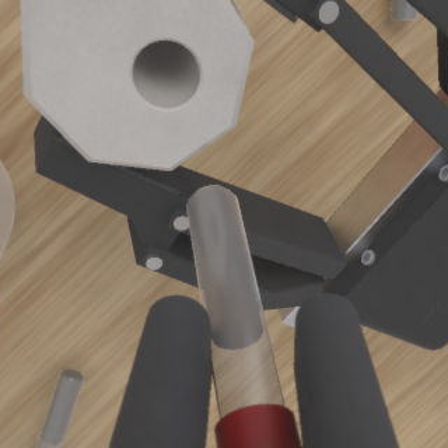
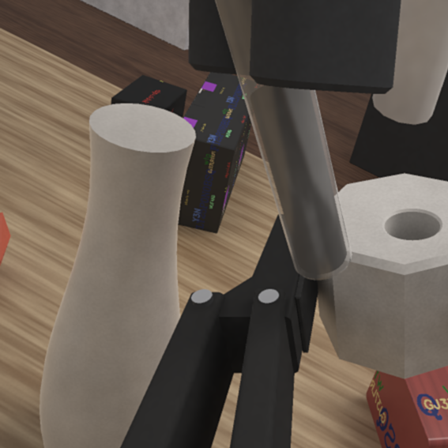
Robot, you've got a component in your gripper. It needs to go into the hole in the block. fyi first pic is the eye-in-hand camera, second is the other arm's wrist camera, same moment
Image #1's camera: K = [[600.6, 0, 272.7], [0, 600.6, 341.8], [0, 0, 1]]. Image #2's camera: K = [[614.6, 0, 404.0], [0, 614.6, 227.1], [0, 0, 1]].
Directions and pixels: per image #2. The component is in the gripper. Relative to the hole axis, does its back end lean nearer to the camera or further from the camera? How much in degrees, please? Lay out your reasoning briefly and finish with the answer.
Tip at (324, 262)
30 mm back along its center line: (292, 140)
If it were straight, that would be at (313, 134)
The difference has a component of 3.8 px nearer to the camera
At about 2.16 px/mm, that's 3.8 / 2.16 = 1.8 mm
Its back end leans asin(1.8 / 30) = 3° that way, so its tip points further from the camera
So: nearer, 3 degrees
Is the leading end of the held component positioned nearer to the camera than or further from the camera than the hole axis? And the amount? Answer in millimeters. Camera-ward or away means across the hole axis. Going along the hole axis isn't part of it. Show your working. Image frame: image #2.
Image #2: tip at (324, 262), hole at (412, 223)
Image #1: tip at (212, 204), hole at (166, 76)
Let g be the gap along the axis, d the offset away from image #2's camera, and s the offset to the right in image #2
s ≈ -20.9 mm
In image #2 it looks -8.6 mm out along the axis: 0.85 g + 0.52 d + 0.04 s = -8.6
In image #1 it looks 29.3 mm out along the axis: 0.38 g - 0.58 d - 0.72 s = 29.3
Solving: g = 4.2 mm, d = -21.8 mm
So: nearer, 21.8 mm
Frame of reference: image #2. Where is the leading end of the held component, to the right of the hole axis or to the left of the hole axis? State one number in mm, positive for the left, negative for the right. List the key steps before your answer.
Tip at (324, 262), hole at (412, 223)
Gap along the axis ≈ 4.2 mm
Pushed straight in, it lands at (325, 278)
Its miss has a component of 88.3 px to the left
Scale that way ≈ 4.23 px/mm
Offset = 88.3 / 4.23 = 20.9 mm
So: 20.9
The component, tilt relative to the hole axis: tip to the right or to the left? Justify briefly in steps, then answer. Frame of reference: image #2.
Tip at (324, 262)
30 mm back along its center line: (292, 140)
If it were straight, that would be at (313, 134)
The difference has a component of 20.5 px to the left
At about 5.3 px/mm, that's 20.5 / 5.3 = 3.9 mm
Its back end leans asin(3.9 / 30) = 7° that way, so its tip points to the right
So: right
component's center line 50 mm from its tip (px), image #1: (245, 375)
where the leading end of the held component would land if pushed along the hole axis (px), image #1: (209, 194)
